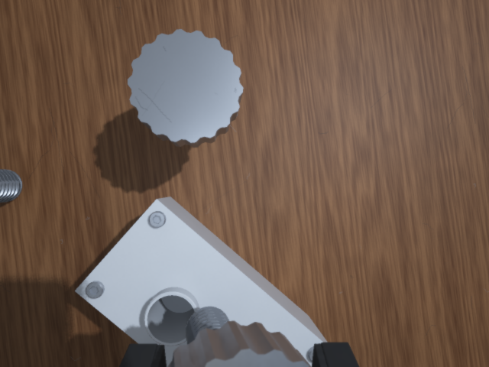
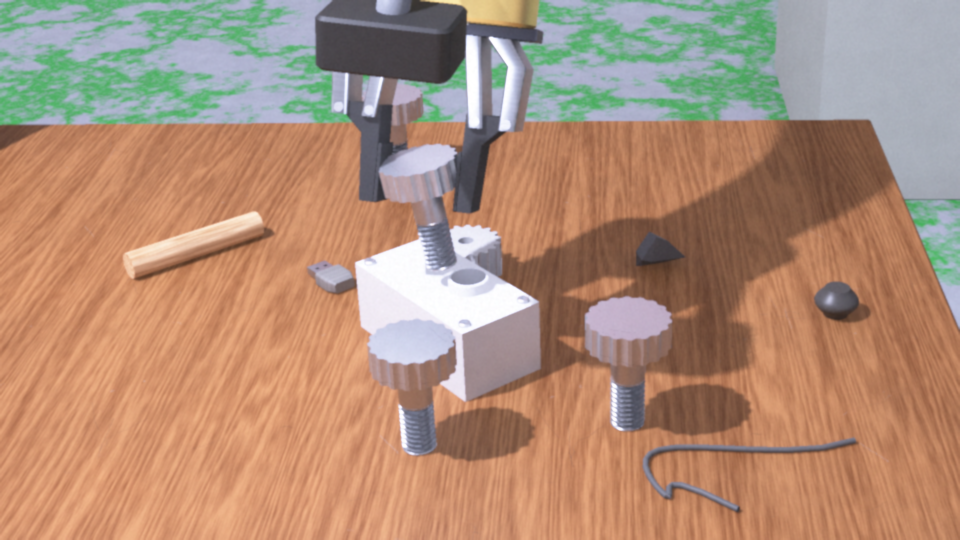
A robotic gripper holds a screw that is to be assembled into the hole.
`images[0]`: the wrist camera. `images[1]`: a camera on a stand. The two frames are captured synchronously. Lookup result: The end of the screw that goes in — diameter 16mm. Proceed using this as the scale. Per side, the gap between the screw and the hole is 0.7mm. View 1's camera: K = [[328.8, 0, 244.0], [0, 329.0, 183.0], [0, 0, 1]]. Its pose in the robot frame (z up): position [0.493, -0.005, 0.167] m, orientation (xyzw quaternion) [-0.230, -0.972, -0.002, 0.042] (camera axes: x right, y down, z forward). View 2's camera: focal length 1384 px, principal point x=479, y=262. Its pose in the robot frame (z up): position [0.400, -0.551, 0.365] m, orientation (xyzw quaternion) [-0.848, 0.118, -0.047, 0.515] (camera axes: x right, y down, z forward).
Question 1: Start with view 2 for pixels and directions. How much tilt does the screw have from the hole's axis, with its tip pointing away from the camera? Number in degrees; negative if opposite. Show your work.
Tip at x=441, y=264
50 mm back along its center line: x=419, y=171
If it were straight, that would be at x=436, y=171
The difference has a component of 2.1 px farther from the camera
At about 0.86 px/mm, that's 2.1 / 0.86 = 2.4 mm
Its back end leans asin(2.4 / 50) = 3° that way, so its tip points closer to the camera
So: -3
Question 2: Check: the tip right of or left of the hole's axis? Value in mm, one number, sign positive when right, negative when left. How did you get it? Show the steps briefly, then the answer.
Tip at x=441, y=264, hole at x=468, y=276
Gap along the axis ≈ 5.2 mm
Pushed straight in, it lands at x=442, y=273
Its miss has a component of 25.6 px left
Scale that way ≈ 2.04 px/mm
Offset = 25.6 / 2.04 = 12.5 mm
So: -12.5
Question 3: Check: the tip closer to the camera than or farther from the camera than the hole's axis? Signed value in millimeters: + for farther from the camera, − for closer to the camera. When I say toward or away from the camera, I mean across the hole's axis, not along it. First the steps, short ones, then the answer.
View 2: tip at x=441, y=264, hole at x=468, y=276
View 1: tip at x=207, y=327, hole at x=171, y=319
Let g be the gap along the axis, d the offset away from view 2's camera, and s the offset to the right in view 2
s ≈ -12.6 mm
In view 2 it looks 6.8 mm out along the axis: 0.88 g + 0.47 d + 0.01 s = 6.8
In view 1 it looks -0.9 mm out along the axis: 0.38 g + 0.77 d + 0.52 s = -0.9
Solving: g = 5.4 mm, d = 4.7 mm
So: 4.7
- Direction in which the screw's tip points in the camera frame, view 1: [-0.24, 0.01, 0.97]
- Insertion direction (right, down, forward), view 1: [-0.08, 0.02, 1.00]
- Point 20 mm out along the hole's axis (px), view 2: x=466, y=240
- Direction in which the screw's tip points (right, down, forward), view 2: [0.20, 0.89, 0.42]
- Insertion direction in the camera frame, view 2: [0.04, 0.88, 0.47]
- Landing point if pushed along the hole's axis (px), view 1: x=208, y=321
